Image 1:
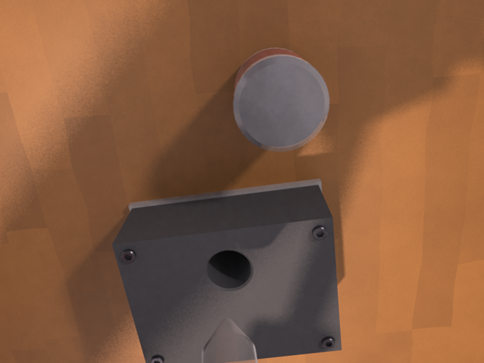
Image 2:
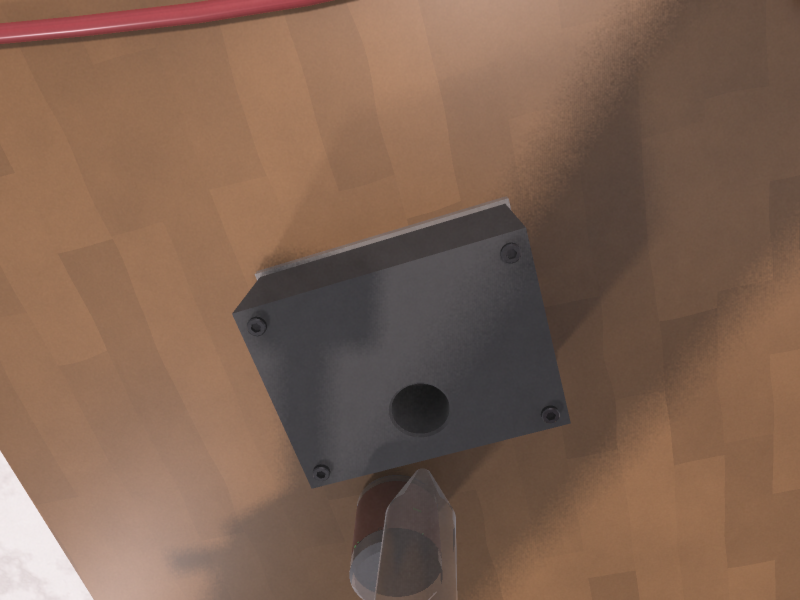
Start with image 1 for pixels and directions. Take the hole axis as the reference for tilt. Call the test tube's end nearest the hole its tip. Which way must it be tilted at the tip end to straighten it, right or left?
right

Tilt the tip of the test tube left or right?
Right

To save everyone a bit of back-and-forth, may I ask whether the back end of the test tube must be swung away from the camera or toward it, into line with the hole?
Away

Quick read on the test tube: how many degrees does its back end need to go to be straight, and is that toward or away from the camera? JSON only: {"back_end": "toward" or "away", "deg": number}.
{"back_end": "away", "deg": 3}
